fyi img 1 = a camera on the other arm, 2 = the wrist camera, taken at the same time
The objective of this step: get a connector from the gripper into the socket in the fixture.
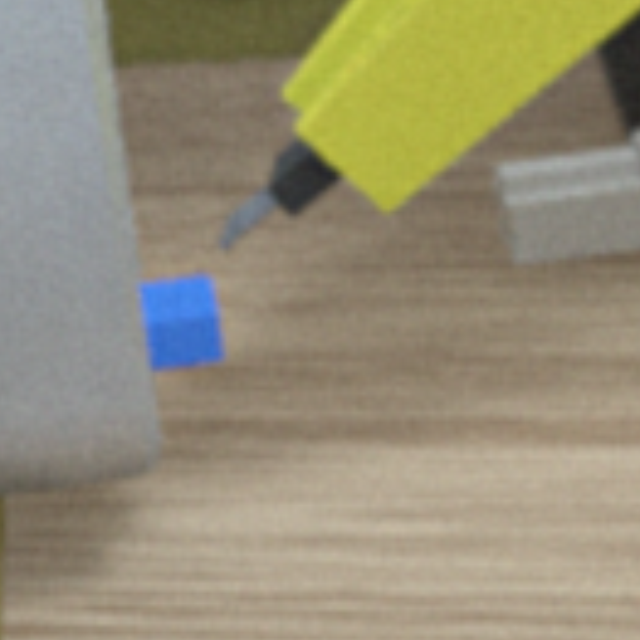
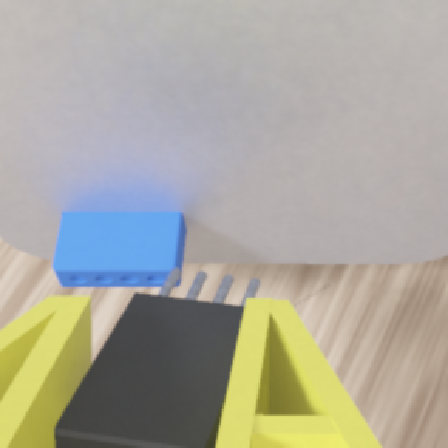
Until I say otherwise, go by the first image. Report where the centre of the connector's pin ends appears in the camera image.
[225, 234]
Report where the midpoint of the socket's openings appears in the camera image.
[217, 317]
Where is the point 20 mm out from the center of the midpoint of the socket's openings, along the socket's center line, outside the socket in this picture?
[451, 285]
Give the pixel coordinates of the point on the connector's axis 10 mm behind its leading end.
[312, 163]
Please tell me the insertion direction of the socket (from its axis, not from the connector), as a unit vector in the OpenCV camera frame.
[-0.99, 0.14, 0.01]
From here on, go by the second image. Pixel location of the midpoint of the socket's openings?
[116, 279]
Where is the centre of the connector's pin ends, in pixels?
[215, 277]
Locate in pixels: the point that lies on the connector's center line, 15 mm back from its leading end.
[169, 373]
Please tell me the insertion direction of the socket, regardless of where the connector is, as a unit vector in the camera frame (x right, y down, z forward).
[0.00, -0.77, 0.64]
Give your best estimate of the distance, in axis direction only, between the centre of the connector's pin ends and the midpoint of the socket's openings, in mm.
1.8
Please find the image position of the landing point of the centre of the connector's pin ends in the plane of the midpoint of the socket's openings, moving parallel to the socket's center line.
[217, 259]
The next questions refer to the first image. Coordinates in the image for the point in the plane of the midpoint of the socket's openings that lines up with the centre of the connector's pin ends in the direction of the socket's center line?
[205, 237]
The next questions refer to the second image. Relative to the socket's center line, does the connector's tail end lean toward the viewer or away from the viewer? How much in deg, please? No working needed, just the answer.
33 degrees toward
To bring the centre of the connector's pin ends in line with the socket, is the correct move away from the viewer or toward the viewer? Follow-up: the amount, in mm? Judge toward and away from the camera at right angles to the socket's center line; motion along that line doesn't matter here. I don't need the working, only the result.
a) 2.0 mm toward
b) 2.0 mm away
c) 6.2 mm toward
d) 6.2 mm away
d
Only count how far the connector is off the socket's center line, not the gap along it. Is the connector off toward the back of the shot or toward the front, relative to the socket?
Toward the front
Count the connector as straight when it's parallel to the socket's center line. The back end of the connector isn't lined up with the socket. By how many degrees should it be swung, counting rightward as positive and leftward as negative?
+13°
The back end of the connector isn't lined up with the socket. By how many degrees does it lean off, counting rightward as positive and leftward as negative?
-13°
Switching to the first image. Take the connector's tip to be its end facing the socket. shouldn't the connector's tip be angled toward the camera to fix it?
yes
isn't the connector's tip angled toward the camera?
no
